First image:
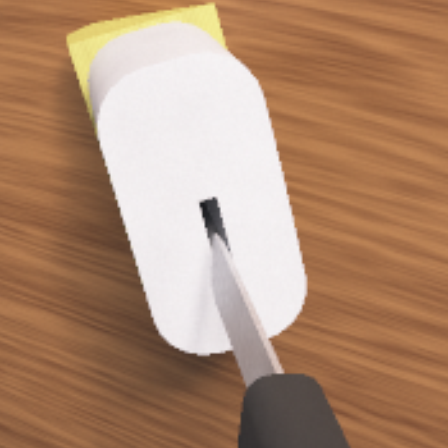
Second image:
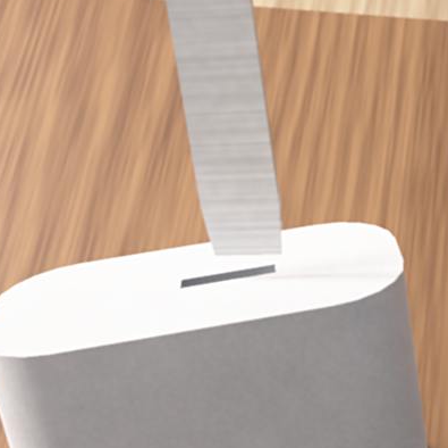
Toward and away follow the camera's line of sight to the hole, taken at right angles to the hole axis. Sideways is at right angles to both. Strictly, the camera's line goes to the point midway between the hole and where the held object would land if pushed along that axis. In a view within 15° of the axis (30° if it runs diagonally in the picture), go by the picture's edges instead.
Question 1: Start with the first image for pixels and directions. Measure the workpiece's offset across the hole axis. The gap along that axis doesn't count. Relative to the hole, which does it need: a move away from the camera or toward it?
toward
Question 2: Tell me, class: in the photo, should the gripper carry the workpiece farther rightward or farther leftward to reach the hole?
It should carry it farther rightward.
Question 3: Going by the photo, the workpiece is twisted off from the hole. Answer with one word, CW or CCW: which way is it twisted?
CW
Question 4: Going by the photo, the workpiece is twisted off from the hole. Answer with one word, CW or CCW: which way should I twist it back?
CCW
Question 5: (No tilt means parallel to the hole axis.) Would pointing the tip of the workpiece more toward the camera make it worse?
Yes
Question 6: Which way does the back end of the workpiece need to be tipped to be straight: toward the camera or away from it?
The back end needs to be tipped toward the camera.
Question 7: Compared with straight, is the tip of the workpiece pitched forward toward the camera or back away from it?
The tip is pitched forward toward the camera.
